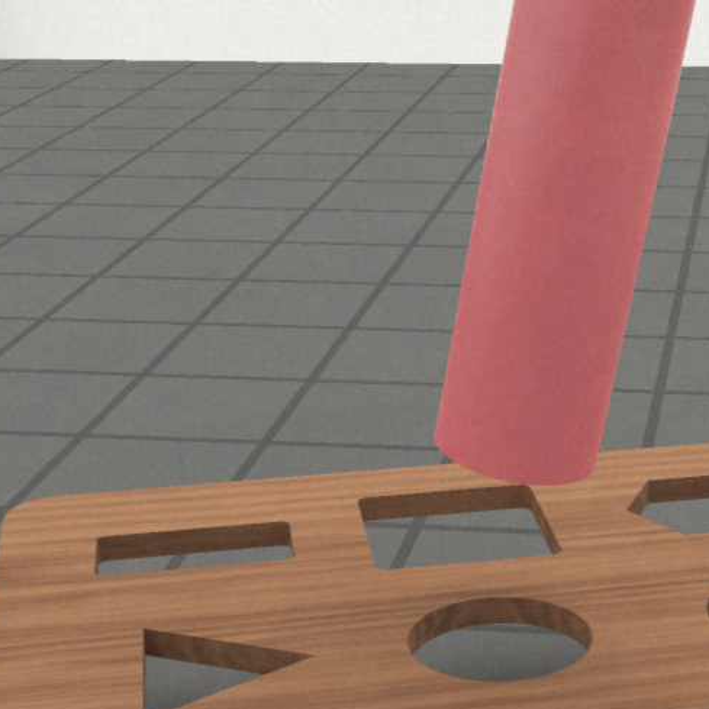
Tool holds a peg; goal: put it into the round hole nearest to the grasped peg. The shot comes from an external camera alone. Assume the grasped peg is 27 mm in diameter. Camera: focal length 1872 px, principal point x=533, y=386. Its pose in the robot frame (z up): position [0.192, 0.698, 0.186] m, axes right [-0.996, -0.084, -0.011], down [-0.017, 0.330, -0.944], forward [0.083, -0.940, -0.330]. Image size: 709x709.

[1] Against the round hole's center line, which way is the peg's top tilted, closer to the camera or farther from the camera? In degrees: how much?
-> closer, 2°

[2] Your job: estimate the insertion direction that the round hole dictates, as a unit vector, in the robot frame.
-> [0.00, 0.00, -1.00]

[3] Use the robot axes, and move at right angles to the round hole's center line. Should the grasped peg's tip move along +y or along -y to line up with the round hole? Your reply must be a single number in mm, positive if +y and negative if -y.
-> 11

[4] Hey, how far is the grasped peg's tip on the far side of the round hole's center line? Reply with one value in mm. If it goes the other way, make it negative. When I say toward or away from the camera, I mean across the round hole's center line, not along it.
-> 11

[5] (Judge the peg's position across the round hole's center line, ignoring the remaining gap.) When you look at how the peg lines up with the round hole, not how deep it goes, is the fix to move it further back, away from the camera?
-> No

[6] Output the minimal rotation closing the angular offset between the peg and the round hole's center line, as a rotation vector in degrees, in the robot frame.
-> [1, 11, 0]

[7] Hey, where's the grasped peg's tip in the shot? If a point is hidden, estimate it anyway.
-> x=515, y=449

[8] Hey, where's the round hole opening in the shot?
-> x=500, y=637

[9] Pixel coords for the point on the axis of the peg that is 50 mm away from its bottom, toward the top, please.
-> x=573, y=157

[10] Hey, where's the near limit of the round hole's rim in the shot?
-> x=500, y=681

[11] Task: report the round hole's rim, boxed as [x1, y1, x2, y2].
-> [407, 597, 592, 681]

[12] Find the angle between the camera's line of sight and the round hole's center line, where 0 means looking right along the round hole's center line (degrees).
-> 63°

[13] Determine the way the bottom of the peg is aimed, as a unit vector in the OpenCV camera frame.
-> [-0.18, 0.92, 0.36]

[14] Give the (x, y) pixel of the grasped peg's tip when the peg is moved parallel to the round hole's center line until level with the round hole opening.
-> x=517, y=607
